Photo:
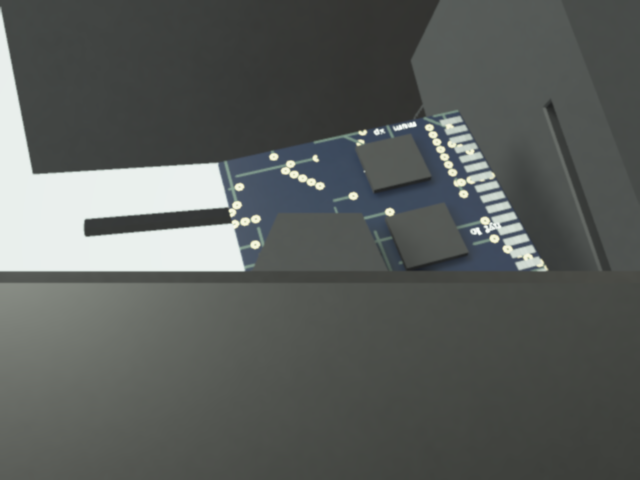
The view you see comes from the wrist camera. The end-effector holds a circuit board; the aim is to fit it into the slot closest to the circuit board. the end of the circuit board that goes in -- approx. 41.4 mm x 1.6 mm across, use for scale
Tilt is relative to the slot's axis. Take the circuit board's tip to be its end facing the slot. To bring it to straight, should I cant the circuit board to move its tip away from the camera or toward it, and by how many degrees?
Tip away from the camera, 3.7°
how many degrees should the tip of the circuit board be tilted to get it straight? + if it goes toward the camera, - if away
-3.7°
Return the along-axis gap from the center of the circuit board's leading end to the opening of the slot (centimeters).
1.15 cm
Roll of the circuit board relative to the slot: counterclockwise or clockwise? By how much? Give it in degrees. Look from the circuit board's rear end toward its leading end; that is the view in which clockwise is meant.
counterclockwise, 13.9°
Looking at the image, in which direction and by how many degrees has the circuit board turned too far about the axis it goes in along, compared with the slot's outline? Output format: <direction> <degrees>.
counterclockwise 13.9
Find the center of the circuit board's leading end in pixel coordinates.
(512, 210)
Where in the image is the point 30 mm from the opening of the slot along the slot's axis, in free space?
(402, 249)
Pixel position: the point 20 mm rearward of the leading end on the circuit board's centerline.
(386, 242)
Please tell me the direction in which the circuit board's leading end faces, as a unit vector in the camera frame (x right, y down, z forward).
[0.96, -0.24, 0.15]
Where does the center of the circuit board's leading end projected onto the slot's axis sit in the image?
(520, 233)
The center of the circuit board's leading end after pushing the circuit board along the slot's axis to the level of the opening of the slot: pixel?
(579, 202)
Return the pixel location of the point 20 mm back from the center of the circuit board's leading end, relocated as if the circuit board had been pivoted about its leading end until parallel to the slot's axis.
(386, 226)
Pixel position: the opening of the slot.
(588, 223)
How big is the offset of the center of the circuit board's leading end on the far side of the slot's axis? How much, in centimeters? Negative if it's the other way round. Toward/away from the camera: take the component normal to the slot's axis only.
0.14
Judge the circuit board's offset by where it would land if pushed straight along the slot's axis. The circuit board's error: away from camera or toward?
Away from the camera.
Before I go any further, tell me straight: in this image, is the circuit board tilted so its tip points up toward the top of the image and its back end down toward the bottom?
Yes
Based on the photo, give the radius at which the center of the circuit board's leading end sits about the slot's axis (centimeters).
0.37 cm
